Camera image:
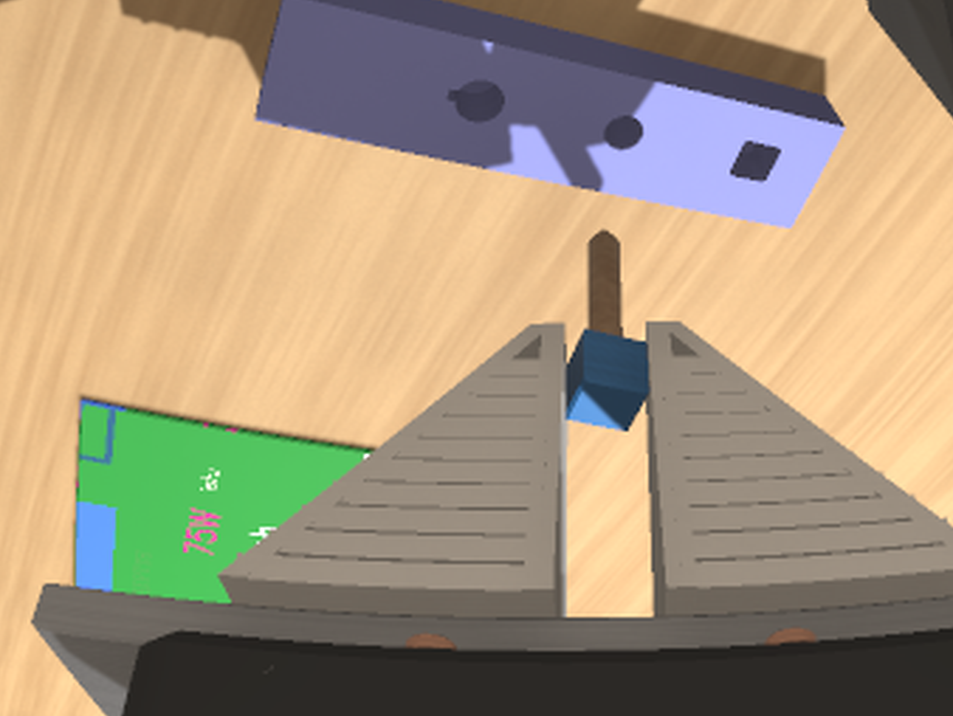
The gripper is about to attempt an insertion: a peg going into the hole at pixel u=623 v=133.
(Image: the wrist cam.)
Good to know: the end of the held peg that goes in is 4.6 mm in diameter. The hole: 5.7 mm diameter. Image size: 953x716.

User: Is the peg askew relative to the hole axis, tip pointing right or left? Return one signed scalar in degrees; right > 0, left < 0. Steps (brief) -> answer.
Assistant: Tip at (603, 232)
30 mm back along its center line: (606, 385)
If it were straight, that would be at (644, 377)
The difference has a component of 39.1 px left
At about 7.8 px/mm, that's 39.1 / 7.8 = 5.0 mm
Its tail end leans asin(5.0 / 30) = 10° that way, so its tip points right
So: 10

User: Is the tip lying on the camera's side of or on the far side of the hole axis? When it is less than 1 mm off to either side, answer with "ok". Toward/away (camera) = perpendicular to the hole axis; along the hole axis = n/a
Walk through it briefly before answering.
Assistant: Tip at (603, 232), hole at (623, 133)
Gap along the axis ≈ 5.0 mm
Pushed straight in, it lands at (598, 212)
Its miss has a component of 67.9 px away from the camera
Scale that way ≈ 5.34 px/mm
Offset = 67.9 / 5.34 = 12.7 mm
So: far side

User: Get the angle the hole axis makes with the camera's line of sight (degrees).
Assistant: 36

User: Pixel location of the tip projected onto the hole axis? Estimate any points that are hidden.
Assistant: (630, 152)
